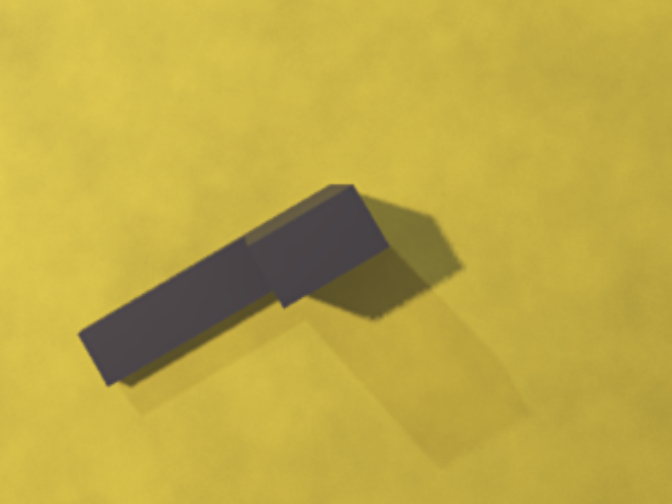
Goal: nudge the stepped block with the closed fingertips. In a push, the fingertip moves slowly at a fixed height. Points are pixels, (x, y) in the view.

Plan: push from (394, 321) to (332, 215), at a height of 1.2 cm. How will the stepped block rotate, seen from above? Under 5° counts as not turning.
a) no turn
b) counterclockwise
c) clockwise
b
